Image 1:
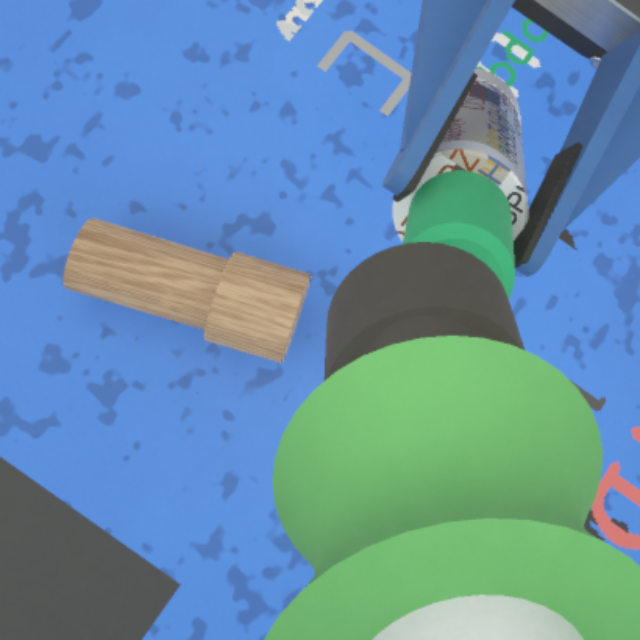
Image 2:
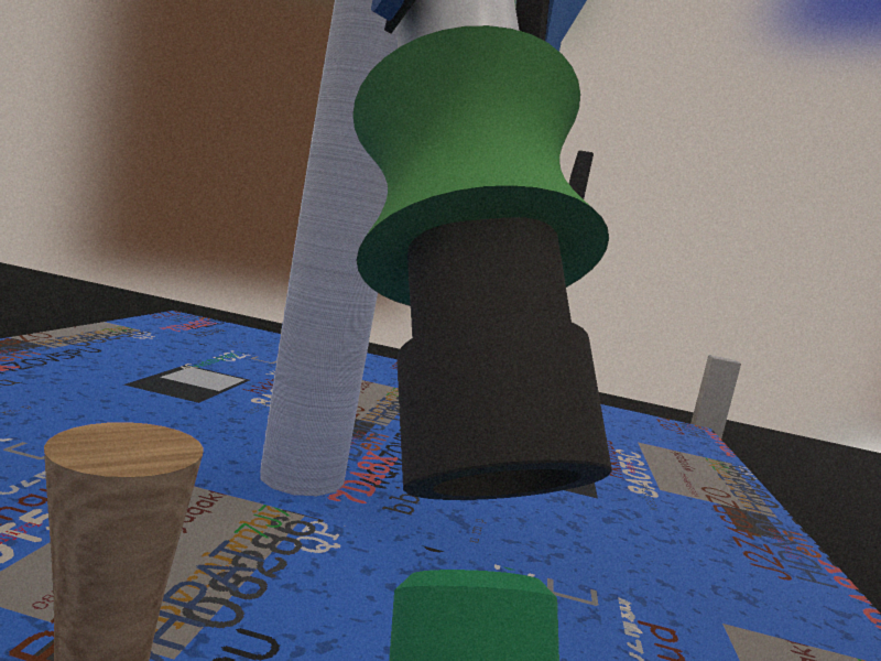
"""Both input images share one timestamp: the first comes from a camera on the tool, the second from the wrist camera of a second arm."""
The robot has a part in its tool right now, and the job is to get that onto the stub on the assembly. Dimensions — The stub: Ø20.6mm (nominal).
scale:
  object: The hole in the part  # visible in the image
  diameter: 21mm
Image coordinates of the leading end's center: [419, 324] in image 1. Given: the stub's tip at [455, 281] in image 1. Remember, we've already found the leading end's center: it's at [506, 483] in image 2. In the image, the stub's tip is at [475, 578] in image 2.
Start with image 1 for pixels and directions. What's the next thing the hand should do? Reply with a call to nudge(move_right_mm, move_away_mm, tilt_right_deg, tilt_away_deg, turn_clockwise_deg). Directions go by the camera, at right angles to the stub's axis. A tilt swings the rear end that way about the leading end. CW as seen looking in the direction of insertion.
nudge(5.3, -1.0, -8, 1, 0)
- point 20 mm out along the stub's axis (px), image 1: [451, 345]
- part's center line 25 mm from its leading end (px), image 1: [433, 421]
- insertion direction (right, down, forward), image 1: [0.02, -0.38, 0.93]
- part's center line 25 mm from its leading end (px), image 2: [488, 323]
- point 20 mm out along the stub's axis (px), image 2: [478, 429]
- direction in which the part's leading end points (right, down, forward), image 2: [0.07, 0.92, -0.38]
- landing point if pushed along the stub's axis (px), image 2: [506, 582]
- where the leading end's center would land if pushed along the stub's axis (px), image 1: [425, 283]
